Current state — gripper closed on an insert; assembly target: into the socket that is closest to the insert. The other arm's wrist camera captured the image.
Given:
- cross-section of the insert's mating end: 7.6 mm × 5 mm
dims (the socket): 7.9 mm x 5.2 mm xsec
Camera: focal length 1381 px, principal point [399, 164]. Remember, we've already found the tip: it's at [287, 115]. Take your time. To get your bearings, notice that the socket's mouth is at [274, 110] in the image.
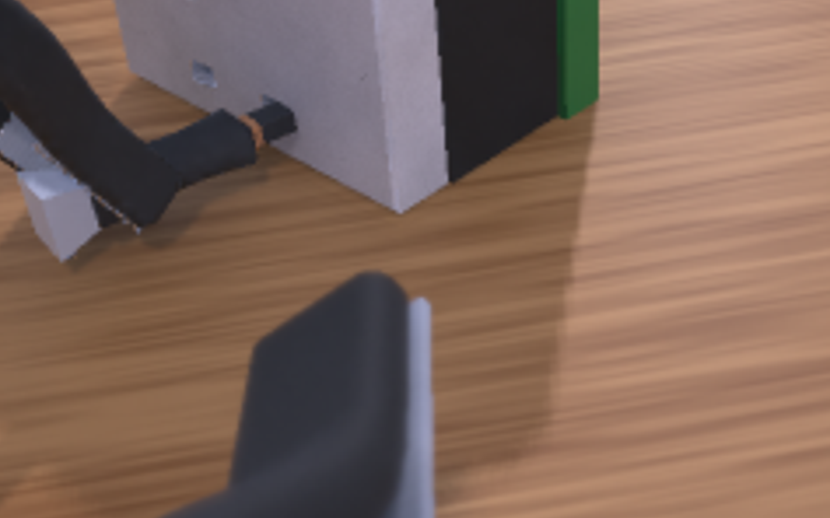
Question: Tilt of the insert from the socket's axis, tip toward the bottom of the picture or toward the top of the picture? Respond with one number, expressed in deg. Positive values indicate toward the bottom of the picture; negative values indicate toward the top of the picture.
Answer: 6

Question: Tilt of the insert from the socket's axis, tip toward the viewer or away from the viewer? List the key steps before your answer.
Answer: If it were straight, the insert would be seen about 59° from end-on
It's seen about 70° from end-on
Its back end leans 70 - 59 = 11° away from the viewer, so its tip points toward the viewer
Answer: Toward

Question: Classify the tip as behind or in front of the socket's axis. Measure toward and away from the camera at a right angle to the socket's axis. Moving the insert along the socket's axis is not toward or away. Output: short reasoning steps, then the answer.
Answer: Tip at [287, 115], socket at [274, 110]
Gap along the axis ≈ 1.2 mm
Pushed straight in, it lands at [291, 113]
Its miss has a component of 13.5 px toward the viewer
Scale that way ≈ 2.41 px/mm
Offset = 13.5 / 2.41 = 5.6 mm
Answer: In front

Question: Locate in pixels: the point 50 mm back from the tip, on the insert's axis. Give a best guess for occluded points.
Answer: [63, 206]

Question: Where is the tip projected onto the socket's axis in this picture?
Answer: [270, 112]
